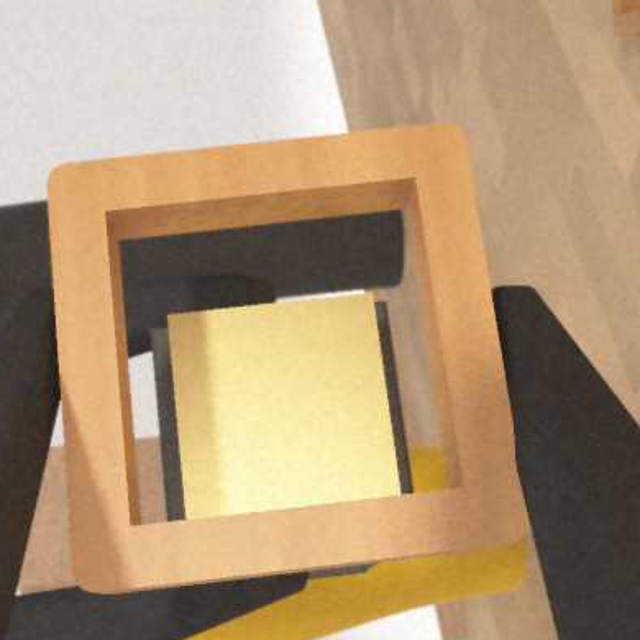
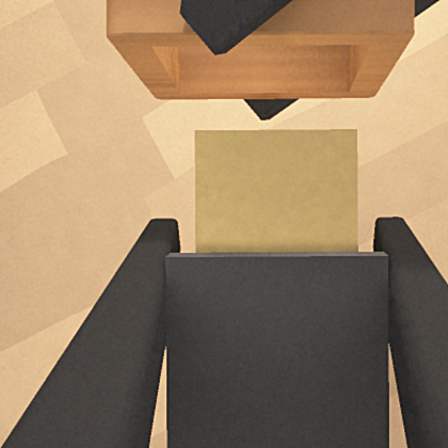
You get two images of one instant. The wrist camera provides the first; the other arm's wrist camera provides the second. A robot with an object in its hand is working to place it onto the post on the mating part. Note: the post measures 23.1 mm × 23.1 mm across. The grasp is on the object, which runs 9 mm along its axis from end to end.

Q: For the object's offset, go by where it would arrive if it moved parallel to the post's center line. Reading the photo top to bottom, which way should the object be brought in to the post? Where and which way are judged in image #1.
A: Toward the bottom
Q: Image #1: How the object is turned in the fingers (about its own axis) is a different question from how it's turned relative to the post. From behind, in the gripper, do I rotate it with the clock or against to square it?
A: with
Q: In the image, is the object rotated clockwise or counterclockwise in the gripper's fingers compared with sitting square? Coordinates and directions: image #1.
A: counterclockwise
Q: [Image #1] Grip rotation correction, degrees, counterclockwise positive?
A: -6°
